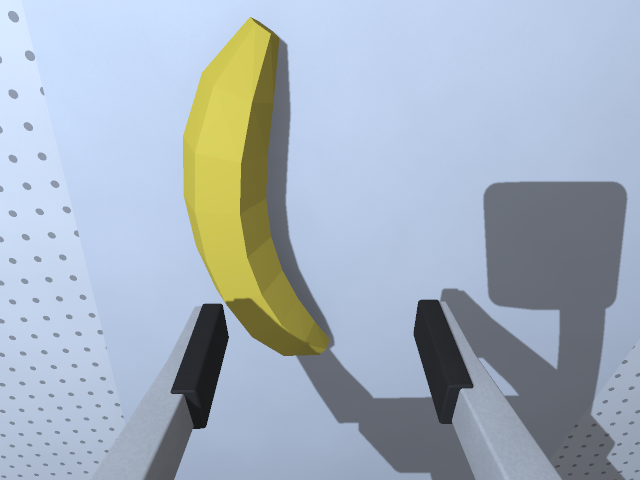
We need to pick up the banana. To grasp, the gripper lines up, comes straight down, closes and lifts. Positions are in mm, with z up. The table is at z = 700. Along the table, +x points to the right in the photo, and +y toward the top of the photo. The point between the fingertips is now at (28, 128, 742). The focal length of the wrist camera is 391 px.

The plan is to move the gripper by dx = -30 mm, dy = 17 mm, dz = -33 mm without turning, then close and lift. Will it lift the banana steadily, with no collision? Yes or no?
Yes

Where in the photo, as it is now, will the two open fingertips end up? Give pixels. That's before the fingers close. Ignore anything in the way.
(164, 234) and (331, 231)
